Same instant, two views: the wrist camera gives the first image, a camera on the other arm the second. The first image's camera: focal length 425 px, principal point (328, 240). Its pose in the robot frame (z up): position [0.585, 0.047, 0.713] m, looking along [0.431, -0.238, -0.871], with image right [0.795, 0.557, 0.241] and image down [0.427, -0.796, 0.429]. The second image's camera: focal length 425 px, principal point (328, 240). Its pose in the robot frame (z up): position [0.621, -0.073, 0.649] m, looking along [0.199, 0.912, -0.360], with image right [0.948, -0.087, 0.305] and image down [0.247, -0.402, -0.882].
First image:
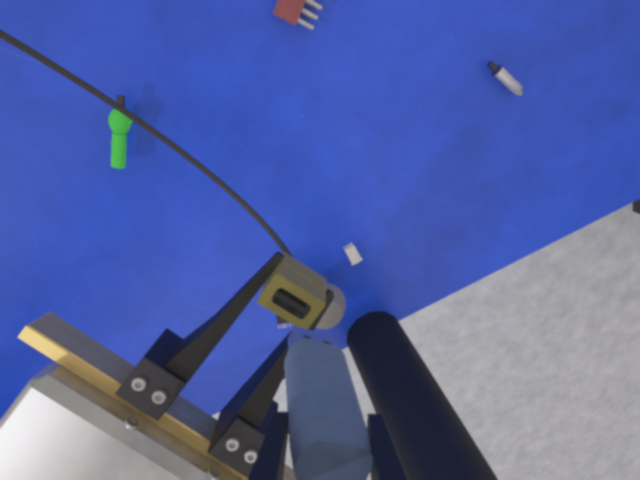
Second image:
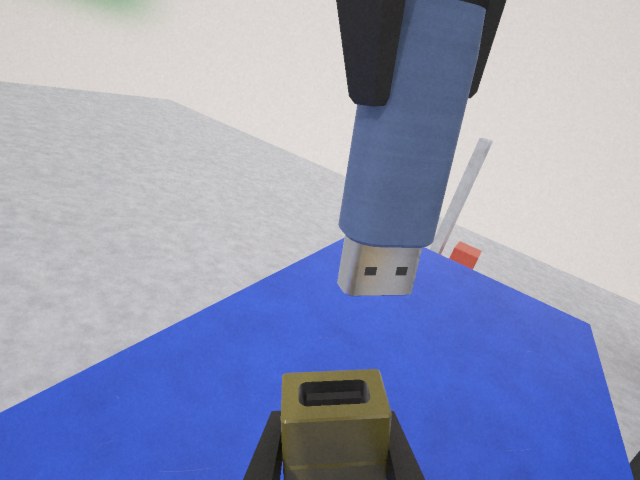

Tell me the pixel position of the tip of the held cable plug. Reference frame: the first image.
(311, 339)
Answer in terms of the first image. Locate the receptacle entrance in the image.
(291, 303)
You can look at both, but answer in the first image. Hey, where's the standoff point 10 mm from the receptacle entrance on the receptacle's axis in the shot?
(288, 317)
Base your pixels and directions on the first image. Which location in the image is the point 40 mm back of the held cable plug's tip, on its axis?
(330, 446)
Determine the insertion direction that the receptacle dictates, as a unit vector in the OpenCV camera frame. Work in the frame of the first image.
[0.01, -0.28, 0.96]
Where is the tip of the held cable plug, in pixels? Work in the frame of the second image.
(374, 288)
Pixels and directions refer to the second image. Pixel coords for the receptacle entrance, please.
(334, 392)
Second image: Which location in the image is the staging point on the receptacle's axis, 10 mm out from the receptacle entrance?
(334, 349)
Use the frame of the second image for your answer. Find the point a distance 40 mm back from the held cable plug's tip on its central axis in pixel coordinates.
(422, 43)
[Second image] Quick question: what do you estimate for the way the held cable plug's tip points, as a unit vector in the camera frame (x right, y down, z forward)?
[-0.14, 0.93, 0.34]
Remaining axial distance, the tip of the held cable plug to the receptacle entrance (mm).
20.7 mm
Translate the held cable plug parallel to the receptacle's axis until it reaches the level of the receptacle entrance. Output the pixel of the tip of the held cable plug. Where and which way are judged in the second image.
(368, 379)
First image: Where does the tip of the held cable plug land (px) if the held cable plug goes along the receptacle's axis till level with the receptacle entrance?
(313, 308)
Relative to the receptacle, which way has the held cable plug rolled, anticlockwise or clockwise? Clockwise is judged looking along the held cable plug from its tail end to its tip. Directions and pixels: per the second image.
anticlockwise
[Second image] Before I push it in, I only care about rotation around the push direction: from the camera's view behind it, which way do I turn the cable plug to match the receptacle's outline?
Clockwise
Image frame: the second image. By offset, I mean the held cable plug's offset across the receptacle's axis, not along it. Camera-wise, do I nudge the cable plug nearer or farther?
nearer
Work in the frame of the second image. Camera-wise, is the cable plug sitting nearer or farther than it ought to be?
farther
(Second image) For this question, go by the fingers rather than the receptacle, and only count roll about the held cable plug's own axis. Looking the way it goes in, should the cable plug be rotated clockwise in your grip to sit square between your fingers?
No
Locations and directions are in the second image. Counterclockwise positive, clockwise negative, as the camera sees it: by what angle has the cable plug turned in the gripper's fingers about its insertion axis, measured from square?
-21°
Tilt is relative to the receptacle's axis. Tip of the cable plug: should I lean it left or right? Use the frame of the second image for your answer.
Right.
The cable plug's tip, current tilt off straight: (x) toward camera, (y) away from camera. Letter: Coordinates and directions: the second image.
x
